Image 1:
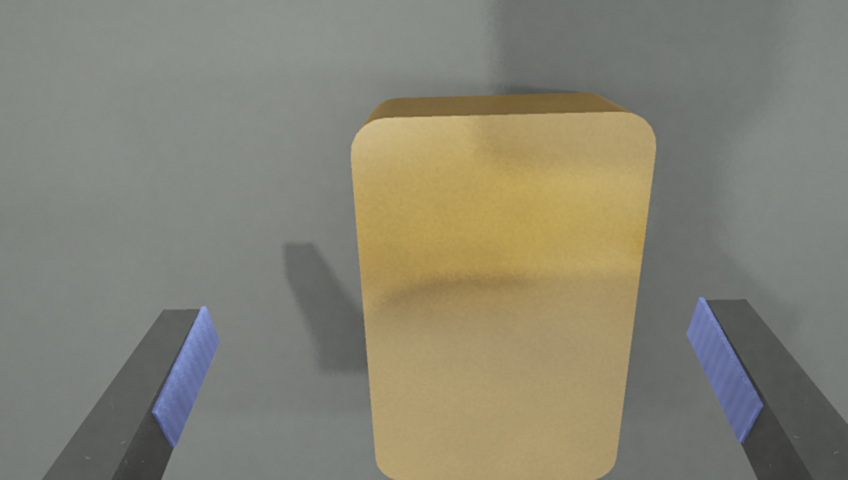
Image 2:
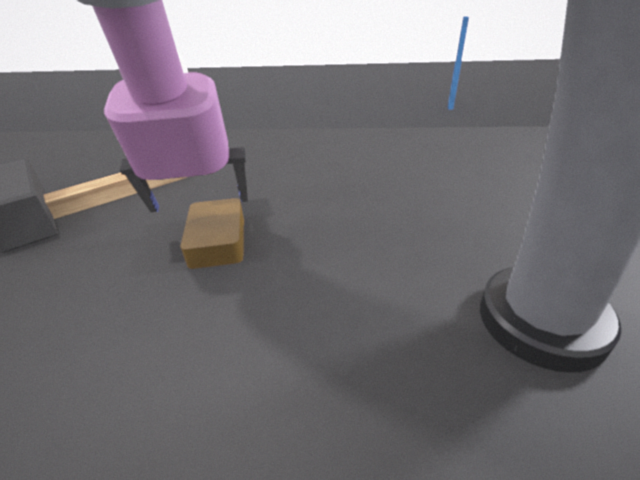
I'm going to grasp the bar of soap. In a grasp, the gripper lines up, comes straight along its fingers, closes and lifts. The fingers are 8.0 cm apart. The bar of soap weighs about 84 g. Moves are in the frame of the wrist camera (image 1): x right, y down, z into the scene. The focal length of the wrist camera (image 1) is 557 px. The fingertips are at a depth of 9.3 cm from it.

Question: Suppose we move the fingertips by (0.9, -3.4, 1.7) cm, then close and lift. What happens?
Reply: It's held firmly, and lifts cleanly.
